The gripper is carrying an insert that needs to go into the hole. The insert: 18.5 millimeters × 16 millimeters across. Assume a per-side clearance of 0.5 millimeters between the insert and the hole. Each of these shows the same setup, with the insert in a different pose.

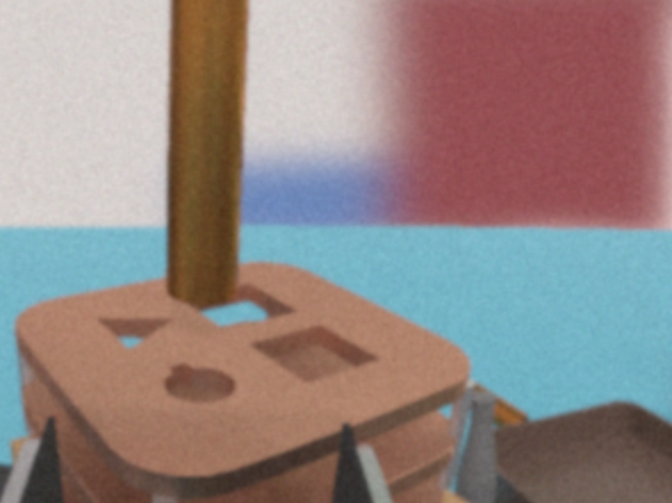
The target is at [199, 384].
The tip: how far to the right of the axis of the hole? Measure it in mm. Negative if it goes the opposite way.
0
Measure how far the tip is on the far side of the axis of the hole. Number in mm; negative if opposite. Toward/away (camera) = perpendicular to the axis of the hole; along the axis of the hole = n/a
0
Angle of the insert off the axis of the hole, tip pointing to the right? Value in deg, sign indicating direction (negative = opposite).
0
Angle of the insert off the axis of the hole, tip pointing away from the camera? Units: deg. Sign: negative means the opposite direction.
0
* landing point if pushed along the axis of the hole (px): [199, 384]

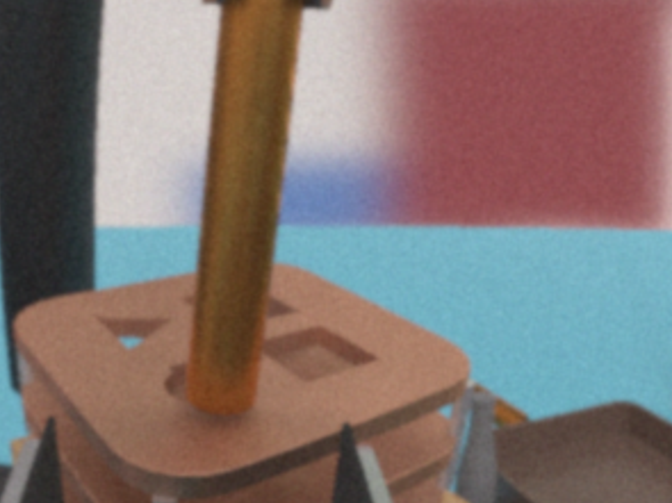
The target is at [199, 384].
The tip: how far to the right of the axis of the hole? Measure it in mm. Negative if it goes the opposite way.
5
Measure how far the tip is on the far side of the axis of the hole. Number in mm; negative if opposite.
-7
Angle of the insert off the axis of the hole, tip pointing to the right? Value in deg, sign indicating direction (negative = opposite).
-4
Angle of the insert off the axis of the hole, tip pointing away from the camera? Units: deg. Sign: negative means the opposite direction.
-1
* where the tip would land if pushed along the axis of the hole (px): [220, 401]

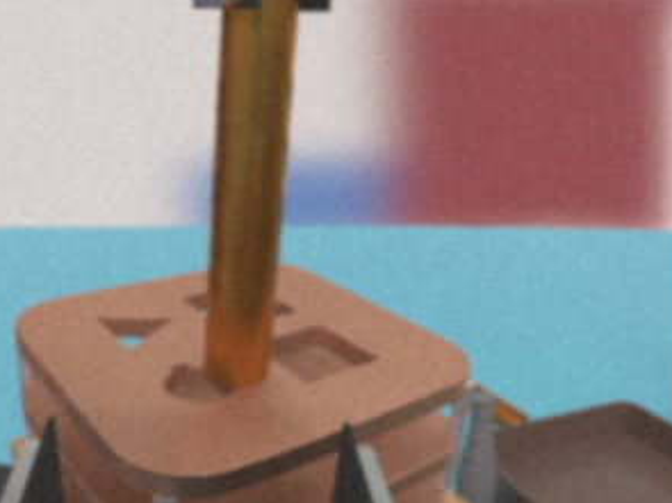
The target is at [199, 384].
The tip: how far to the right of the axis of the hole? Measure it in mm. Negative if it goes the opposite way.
8
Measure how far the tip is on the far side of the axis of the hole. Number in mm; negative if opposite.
6
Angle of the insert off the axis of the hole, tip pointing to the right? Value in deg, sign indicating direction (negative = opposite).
-1
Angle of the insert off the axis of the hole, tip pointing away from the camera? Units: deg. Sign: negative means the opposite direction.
3
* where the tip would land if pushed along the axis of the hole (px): [236, 372]

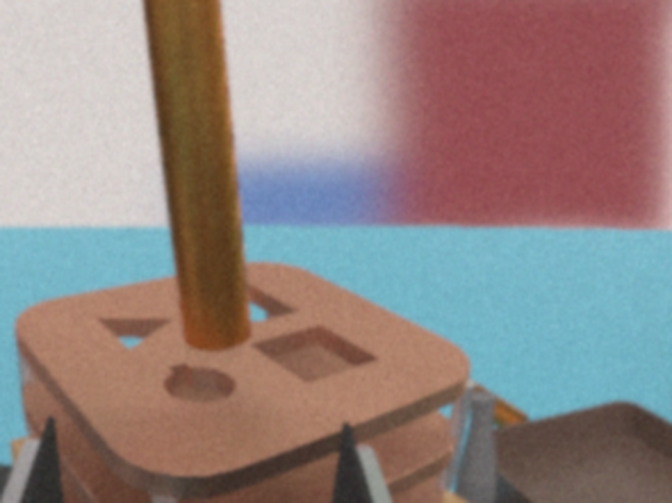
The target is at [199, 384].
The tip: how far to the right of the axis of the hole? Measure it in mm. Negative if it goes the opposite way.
4
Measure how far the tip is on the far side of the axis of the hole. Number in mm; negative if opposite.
4
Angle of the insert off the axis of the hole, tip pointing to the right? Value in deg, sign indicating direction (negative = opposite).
7
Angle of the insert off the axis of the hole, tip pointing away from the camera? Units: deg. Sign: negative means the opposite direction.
2
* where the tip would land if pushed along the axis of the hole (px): [216, 377]

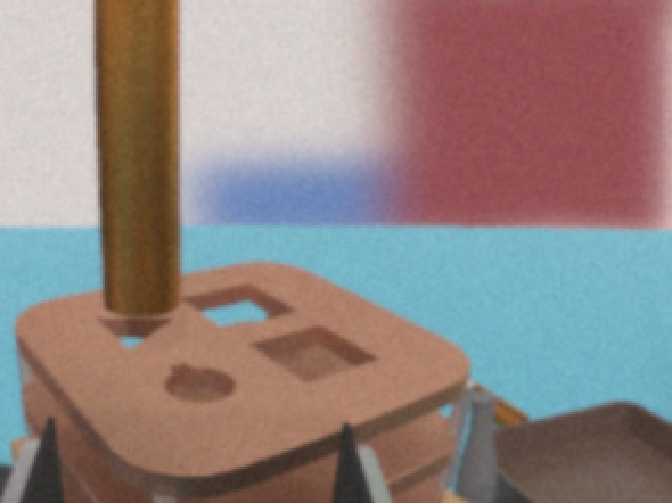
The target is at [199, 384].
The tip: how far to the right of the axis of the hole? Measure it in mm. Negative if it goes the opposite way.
-13
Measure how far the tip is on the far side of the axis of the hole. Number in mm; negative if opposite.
-12
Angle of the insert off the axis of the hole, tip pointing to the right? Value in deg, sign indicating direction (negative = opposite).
1
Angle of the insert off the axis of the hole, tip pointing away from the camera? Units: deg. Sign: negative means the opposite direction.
1
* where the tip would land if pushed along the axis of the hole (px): [144, 410]

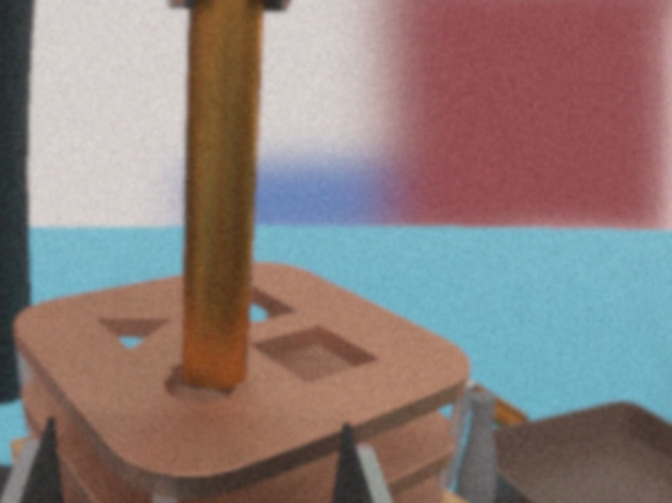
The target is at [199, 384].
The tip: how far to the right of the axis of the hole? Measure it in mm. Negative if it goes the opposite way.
3
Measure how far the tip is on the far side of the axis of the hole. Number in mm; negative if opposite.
6
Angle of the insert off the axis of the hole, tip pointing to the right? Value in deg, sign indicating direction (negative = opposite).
0
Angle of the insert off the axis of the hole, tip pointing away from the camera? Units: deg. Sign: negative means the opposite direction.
0
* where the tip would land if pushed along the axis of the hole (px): [214, 373]

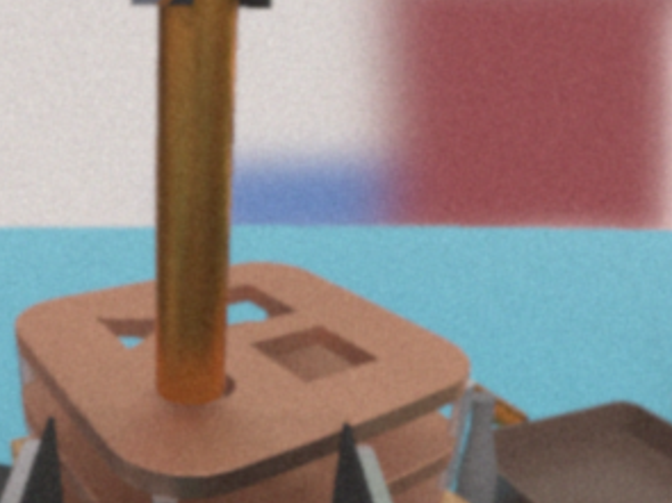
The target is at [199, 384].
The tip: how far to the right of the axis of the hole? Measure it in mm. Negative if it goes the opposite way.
-2
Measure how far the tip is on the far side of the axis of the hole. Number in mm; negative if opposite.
-3
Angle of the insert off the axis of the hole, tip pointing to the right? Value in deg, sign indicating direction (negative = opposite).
0
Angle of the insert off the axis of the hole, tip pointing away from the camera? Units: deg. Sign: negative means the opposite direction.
0
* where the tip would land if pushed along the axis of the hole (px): [190, 390]
